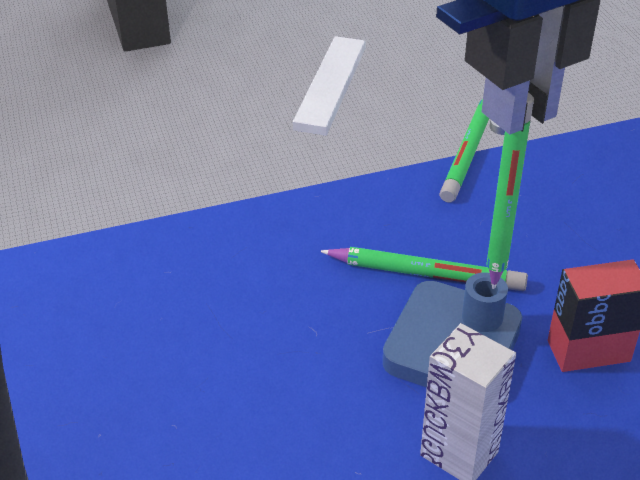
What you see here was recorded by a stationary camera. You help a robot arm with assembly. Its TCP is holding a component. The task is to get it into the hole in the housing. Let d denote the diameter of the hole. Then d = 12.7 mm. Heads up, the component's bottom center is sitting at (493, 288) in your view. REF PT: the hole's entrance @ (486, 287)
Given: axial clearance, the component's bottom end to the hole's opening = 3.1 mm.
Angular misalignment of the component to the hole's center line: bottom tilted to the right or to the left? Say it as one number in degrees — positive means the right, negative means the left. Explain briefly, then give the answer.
Bottom at (493, 288)
50 mm back along its center line: (503, 219)
If it were straight, that would be at (503, 220)
The difference has a component of 0.0 px to the left
At about 1.95 px/mm, that's 0.0 / 1.95 = 0.0 mm
Its tail end leans asin(0.0 / 50) = 0° that way
Answer: 0

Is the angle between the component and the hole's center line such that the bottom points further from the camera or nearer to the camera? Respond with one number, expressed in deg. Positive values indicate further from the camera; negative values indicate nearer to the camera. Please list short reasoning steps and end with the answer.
Bottom at (493, 288)
50 mm back along its center line: (503, 219)
If it were straight, that would be at (503, 220)
The difference has a component of 1.1 px further from the camera
At about 1.27 px/mm, that's 1.1 / 1.27 = 0.9 mm
Its tail end leans asin(0.9 / 50) = 1° that way, so its bottom points nearer to the camera
Answer: -1

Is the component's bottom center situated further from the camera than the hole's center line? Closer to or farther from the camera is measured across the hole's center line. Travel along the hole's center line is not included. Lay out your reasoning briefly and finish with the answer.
Bottom at (493, 288), hole at (486, 287)
Gap along the axis ≈ 3.1 mm
Pushed straight in, it lands at (492, 292)
Its miss has a component of 4.2 px nearer to the camera
Scale that way ≈ 1.27 px/mm
Offset = 4.2 / 1.27 = 3.3 mm
Answer: No

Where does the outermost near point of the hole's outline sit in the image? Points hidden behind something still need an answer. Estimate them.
(485, 295)

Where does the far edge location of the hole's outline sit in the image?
(487, 279)

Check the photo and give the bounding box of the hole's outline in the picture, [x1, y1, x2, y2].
[475, 279, 498, 295]

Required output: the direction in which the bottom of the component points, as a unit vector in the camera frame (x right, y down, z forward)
[0.00, 0.75, 0.67]
